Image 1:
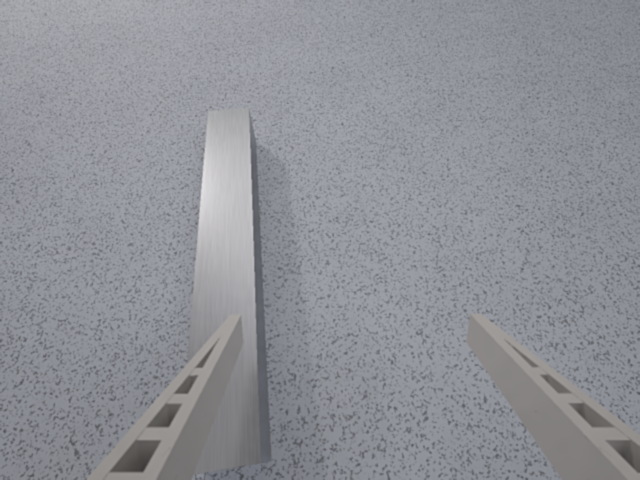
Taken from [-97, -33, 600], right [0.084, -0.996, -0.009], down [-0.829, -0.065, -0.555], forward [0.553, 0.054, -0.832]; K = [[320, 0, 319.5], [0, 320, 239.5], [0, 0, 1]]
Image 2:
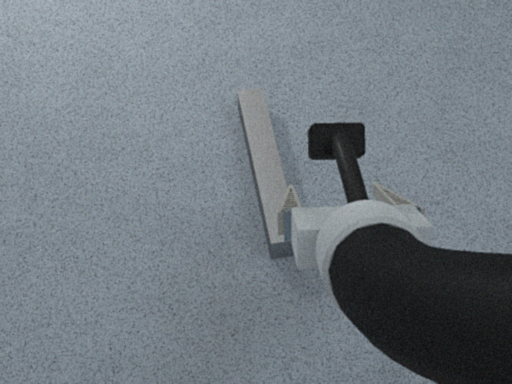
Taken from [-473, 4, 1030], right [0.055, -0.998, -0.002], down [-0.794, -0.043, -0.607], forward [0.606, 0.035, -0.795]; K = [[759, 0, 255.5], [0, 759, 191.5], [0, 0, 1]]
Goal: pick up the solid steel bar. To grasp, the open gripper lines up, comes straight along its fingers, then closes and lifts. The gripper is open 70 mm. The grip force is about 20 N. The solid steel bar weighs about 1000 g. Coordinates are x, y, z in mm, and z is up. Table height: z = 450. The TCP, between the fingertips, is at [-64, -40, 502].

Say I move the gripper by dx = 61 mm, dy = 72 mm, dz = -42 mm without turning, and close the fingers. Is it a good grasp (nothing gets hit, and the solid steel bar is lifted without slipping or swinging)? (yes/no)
yes

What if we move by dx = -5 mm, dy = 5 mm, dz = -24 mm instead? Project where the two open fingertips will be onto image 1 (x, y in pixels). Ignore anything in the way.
[238, 362] and [430, 362]

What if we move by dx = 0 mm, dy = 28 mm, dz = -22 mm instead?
[181, 341] and [370, 341]

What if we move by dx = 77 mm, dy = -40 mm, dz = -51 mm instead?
[359, 231] and [483, 230]

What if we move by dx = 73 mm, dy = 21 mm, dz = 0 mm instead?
[231, 162] and [390, 161]

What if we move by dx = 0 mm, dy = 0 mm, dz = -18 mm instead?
[252, 345] and [449, 344]

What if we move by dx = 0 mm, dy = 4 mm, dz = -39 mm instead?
[253, 358] and [423, 358]

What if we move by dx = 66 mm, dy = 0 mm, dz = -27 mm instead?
[282, 216] and [424, 215]
